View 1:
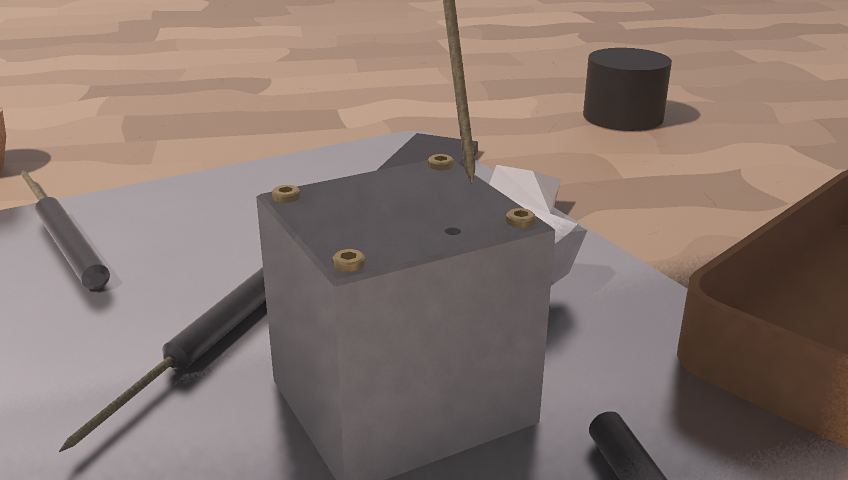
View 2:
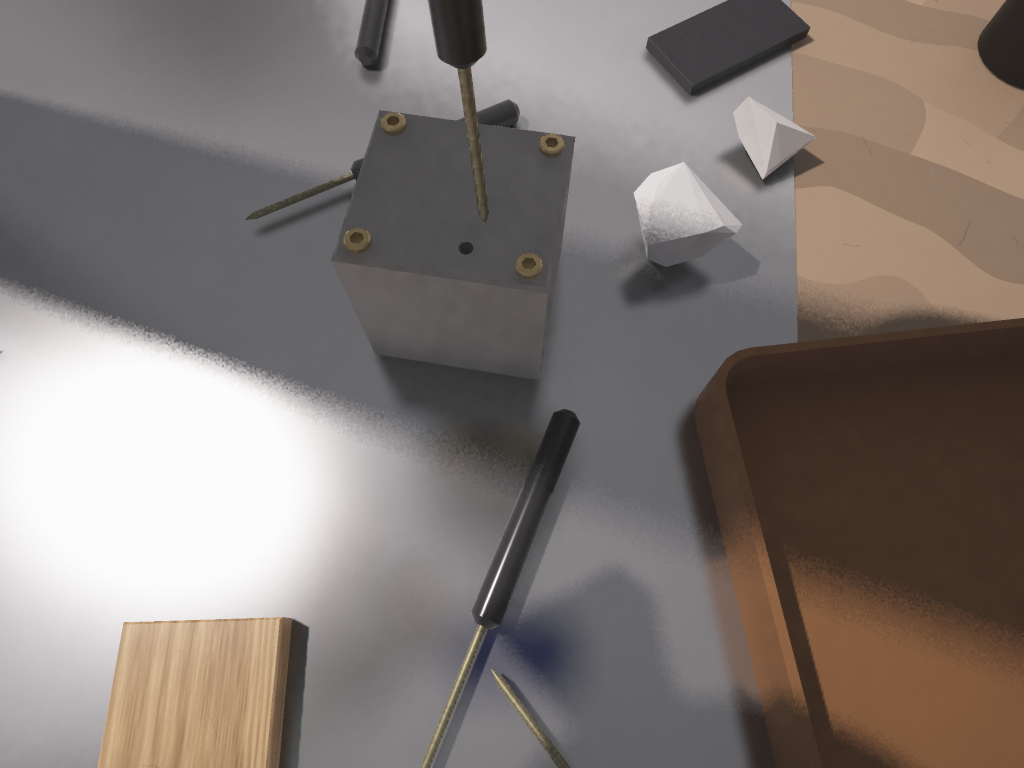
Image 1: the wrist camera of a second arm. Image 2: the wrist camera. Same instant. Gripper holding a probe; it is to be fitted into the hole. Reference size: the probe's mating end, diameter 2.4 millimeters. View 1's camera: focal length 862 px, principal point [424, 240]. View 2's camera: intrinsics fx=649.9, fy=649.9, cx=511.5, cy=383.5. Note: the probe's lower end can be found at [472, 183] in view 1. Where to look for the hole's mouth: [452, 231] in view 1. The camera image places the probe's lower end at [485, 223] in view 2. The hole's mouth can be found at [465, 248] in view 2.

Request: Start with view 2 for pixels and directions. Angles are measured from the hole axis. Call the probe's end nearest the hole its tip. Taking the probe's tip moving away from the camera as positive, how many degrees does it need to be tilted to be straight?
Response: 9.2°
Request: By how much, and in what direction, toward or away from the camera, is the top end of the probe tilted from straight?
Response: 9.2° away from the camera
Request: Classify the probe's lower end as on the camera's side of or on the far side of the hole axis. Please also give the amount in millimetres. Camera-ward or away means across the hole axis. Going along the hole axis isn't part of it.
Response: 1 mm to the camera's side
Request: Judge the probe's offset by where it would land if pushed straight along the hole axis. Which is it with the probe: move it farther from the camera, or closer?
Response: Move it farther from the camera, 1 mm.
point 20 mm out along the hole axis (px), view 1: [454, 143]
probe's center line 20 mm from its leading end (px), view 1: [460, 91]
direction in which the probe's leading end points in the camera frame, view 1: [0.14, 0.91, 0.38]
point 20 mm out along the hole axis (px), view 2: [459, 193]
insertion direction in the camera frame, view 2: [0.00, 0.37, 0.93]
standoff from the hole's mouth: 10 mm
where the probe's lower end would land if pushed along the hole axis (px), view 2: [486, 248]
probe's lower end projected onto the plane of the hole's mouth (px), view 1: [470, 225]
